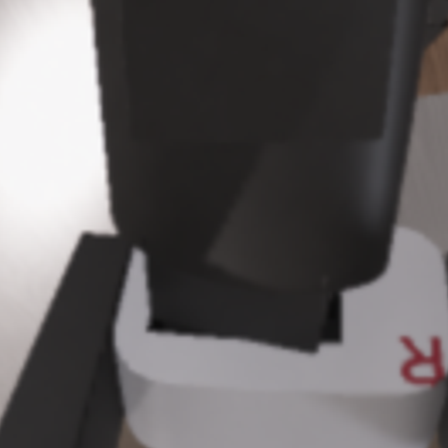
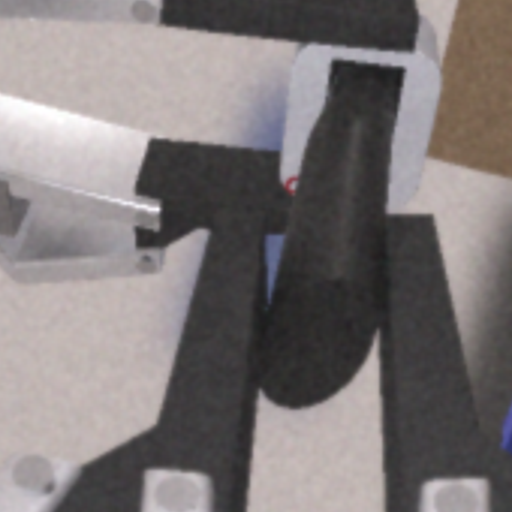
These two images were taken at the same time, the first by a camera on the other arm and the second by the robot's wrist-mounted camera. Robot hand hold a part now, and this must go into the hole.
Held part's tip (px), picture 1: (244, 304)
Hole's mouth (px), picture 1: (247, 296)
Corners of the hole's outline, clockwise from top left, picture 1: (162, 249), (341, 260), (342, 345), (145, 332)
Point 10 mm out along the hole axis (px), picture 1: (248, 241)
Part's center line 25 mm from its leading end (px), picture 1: (247, 156)
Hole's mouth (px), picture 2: (360, 112)
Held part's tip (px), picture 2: (351, 112)
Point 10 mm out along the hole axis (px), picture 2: (359, 143)
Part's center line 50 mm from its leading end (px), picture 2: (321, 306)
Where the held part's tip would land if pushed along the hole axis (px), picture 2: (351, 110)
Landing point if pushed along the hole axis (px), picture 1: (244, 307)
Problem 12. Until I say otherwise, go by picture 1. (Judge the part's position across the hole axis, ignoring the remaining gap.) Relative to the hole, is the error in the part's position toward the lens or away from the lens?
Toward the lens
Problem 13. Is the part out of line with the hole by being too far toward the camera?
Yes
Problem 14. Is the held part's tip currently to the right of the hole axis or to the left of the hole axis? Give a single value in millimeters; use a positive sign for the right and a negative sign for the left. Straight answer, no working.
-0.3
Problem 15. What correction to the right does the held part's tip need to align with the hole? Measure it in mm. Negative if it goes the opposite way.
0.3
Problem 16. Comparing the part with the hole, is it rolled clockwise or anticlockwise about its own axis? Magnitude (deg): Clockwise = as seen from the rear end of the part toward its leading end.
Clockwise, 11 degrees
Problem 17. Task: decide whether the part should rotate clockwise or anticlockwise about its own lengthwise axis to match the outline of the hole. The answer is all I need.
Anticlockwise
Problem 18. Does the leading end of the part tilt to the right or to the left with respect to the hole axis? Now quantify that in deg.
0 degrees
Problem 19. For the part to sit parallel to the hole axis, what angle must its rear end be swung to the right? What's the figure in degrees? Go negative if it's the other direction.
0
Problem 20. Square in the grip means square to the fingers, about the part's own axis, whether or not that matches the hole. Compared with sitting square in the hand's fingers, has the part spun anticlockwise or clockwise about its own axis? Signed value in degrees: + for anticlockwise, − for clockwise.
-16
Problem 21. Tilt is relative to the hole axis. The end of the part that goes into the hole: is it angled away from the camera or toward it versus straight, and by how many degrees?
Away from the camera, 3°
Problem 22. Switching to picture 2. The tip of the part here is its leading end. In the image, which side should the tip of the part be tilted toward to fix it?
Left
